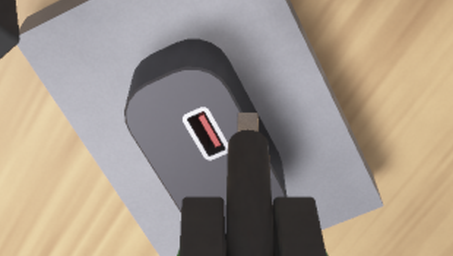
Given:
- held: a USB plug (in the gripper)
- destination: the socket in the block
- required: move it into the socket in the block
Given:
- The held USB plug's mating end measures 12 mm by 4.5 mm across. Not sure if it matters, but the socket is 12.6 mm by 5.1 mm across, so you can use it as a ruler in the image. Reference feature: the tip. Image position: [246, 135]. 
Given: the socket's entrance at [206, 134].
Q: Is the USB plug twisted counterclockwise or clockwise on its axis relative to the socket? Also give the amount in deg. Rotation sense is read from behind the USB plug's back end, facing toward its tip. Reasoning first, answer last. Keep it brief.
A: Across its tip, its midline runs from [236, 135] to [257, 135]
Matched to the socket, that would run from [237, 139] to [256, 132]
So it's rolled about 27° clockwise
Answer: Clockwise, 27°

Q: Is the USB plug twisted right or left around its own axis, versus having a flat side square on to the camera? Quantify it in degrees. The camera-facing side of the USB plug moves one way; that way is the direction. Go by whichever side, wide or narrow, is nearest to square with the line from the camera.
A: Right, 2°

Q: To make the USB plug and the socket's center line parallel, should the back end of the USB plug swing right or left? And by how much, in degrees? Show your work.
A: Tip at [246, 135]
30 mm back along its center line: [248, 221]
If it were straight, that would be at [252, 217]
The difference has a component of 4.2 px left
At about 5.44 px/mm, that's 4.2 / 5.44 = 0.8 mm
Its back end leans asin(0.8 / 30) = 2° that way, so its tip points right
Answer: Right, 2°

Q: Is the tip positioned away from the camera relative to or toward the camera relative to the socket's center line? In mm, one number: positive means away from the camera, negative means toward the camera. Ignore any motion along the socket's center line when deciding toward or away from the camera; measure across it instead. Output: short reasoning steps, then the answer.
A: Tip at [246, 135], socket at [206, 134]
Gap along the axis ≈ 20.9 mm
Pushed straight in, it lands at [244, 93]
Its miss has a component of 40.3 px toward the camera
Scale that way ≈ 3.56 px/mm
Offset = 40.3 / 3.56 = 11.3 mm
Answer: -11.3

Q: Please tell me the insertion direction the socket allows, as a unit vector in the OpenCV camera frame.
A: [0.01, -0.47, 0.88]

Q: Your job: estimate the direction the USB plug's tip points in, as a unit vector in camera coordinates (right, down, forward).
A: [0.04, -0.50, 0.86]

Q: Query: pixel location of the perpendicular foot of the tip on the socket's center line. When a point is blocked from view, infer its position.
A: [205, 179]
